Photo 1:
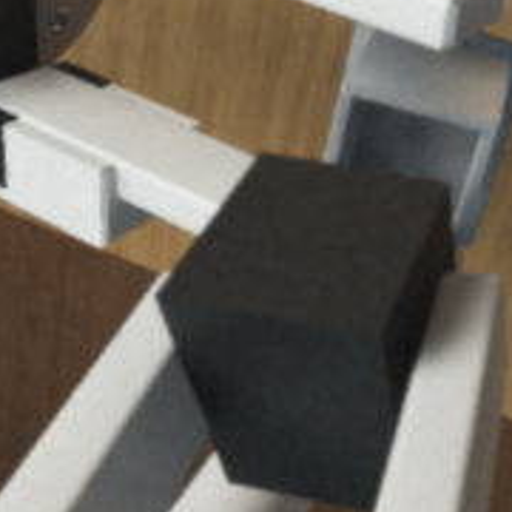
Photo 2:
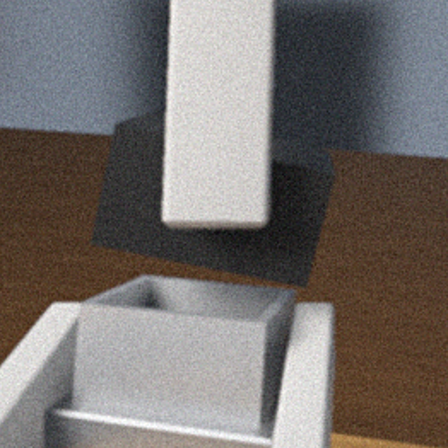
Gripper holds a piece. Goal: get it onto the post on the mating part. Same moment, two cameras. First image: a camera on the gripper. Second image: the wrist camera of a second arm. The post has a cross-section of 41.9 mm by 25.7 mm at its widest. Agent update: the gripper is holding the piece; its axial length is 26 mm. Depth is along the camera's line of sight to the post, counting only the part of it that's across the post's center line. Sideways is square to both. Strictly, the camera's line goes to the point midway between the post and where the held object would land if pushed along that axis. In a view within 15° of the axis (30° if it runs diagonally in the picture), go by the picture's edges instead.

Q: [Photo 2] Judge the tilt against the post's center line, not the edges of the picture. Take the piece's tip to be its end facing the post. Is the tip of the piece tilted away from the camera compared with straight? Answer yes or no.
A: yes
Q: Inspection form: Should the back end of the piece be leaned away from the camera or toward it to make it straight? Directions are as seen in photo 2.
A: The back end should be leaned 11° away from the camera.
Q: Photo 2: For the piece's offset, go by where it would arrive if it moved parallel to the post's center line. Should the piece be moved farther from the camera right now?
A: Yes
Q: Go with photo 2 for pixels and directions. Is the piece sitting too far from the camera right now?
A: No
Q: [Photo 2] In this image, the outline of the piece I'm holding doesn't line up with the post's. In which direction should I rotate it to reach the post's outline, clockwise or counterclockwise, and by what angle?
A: Clockwise, 15°.
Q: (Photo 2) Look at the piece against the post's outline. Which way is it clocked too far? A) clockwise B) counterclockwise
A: B
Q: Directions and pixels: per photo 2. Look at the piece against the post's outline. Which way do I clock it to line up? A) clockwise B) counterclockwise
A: A
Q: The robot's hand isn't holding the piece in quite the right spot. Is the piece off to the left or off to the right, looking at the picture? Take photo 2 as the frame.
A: It's off to the right.
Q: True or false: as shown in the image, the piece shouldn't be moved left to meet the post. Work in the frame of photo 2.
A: False
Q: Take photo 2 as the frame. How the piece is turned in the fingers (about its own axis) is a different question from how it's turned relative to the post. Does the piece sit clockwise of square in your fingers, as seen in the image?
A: Yes
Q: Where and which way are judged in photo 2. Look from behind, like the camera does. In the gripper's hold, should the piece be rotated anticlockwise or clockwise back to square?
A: It should be rotated anticlockwise by 2 degrees.
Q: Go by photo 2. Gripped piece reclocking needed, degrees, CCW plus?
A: +2°
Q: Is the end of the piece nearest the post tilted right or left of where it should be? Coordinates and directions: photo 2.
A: left
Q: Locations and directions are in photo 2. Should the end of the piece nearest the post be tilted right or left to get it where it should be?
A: right
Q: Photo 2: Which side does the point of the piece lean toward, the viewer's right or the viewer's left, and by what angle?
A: The viewer's left, 9°
